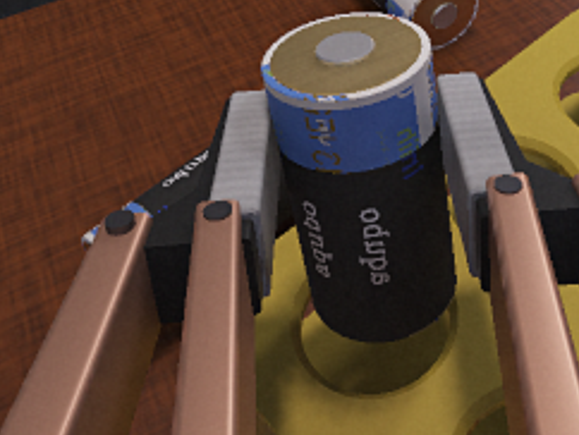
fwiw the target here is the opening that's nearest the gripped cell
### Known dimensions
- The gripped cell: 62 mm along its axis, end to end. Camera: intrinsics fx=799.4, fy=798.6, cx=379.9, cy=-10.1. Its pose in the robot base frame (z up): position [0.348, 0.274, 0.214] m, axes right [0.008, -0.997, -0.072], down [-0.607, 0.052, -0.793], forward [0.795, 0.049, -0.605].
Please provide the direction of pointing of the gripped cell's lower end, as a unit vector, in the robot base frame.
[-0.20, -0.06, -0.98]
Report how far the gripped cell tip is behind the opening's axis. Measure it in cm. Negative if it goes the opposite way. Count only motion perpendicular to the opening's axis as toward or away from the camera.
0.3
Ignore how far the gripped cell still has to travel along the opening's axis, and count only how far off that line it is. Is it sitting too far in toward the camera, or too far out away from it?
Too far out away from it
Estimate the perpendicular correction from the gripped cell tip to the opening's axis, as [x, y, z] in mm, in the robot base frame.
[-3.2, 2.8, 0.0]
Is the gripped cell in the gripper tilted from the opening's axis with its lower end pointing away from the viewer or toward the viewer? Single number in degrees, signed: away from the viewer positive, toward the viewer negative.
-11.8
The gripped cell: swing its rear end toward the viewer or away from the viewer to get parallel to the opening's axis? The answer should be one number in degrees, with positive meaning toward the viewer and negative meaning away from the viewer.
11.8
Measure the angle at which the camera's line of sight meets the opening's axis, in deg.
30.9 degrees
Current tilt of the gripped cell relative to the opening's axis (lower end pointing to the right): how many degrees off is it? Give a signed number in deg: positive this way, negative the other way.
1.7
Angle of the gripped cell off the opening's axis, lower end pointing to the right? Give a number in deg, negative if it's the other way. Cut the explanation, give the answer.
1.7
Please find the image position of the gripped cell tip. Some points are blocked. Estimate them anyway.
[383, 283]
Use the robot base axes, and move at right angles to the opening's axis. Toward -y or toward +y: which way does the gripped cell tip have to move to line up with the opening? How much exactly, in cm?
+y, 0.3 cm
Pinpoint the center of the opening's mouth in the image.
[373, 314]
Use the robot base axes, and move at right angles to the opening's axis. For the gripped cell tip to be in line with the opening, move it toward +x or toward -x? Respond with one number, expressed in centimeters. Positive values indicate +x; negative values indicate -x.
-0.3
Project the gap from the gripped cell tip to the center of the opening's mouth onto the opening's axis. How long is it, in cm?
0.7 cm
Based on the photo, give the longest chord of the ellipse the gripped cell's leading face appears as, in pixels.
146 px
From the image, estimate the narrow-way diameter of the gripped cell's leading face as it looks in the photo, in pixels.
110 px
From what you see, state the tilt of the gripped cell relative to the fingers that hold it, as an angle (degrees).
86.8 degrees
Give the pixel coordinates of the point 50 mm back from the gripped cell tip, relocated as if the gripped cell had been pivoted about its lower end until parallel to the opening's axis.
[365, 132]
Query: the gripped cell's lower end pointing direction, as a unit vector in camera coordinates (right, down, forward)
[0.12, 0.89, 0.43]
